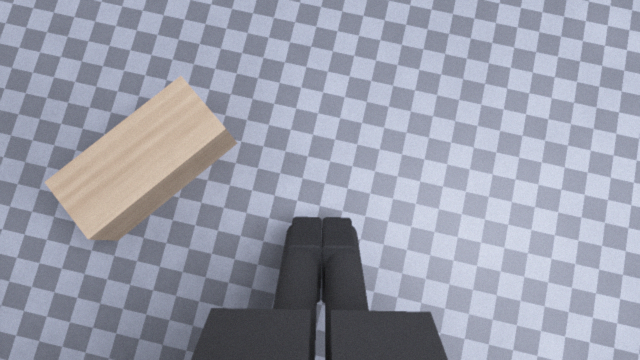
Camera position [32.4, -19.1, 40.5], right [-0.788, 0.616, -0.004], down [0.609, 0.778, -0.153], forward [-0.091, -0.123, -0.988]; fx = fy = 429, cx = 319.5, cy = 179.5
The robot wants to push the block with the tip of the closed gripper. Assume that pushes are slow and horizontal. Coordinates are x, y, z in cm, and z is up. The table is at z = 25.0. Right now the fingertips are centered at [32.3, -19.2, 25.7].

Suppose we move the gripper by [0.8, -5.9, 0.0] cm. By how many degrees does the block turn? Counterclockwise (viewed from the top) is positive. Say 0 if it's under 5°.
36

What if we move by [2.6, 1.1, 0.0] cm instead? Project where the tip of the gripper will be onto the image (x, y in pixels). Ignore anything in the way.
[279, 317]

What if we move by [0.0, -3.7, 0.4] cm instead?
[254, 156]

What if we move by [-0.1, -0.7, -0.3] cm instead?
[312, 224]

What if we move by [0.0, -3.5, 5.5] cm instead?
[226, 118]
